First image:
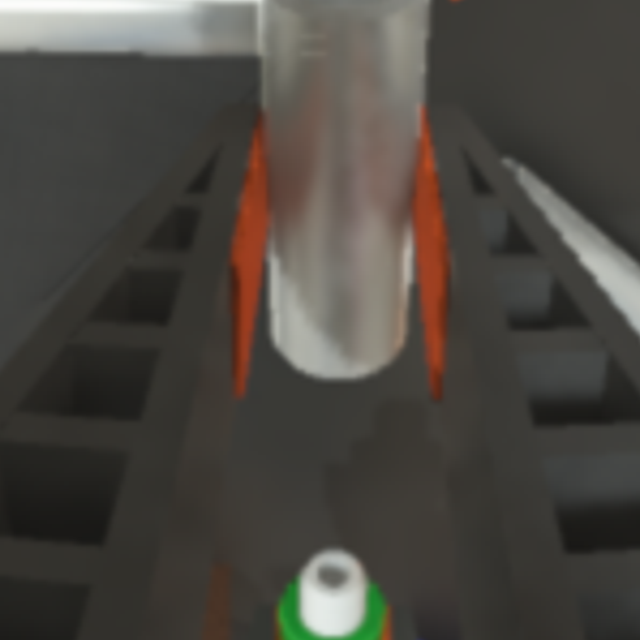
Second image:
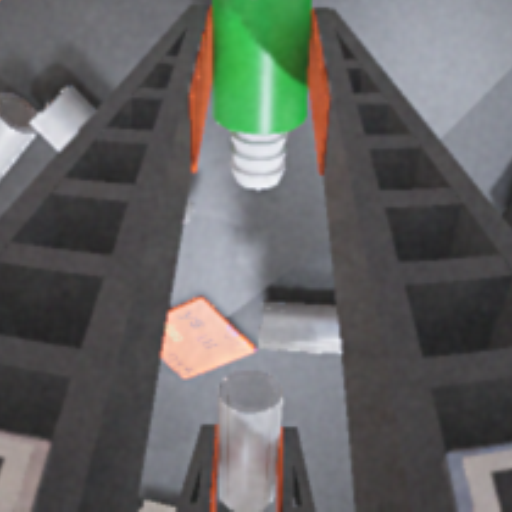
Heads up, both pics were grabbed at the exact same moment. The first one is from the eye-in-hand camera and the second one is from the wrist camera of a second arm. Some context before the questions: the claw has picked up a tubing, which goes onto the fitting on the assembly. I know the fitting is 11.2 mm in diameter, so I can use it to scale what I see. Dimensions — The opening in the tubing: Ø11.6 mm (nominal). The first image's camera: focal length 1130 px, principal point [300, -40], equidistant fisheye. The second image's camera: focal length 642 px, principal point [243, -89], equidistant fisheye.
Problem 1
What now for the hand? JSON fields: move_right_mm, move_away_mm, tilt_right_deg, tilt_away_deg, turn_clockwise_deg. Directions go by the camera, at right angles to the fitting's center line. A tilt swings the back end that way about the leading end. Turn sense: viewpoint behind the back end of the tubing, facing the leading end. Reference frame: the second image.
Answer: {"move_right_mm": 0.0, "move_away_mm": 0.0, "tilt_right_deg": 0, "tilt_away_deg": 0, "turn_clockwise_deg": 0}
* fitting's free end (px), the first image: [333, 573]
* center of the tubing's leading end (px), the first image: [338, 328]
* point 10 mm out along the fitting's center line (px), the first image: [334, 545]
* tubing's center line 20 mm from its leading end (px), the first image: [340, 212]
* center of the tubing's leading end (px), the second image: [250, 390]
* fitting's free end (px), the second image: [257, 177]
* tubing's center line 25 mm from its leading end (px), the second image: [248, 445]
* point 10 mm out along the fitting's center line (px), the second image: [256, 218]
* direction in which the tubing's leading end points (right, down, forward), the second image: [0.02, -1.00, -0.10]
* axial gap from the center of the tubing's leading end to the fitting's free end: 65 mm
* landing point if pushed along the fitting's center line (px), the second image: [257, 177]
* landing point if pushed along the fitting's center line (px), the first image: [333, 573]
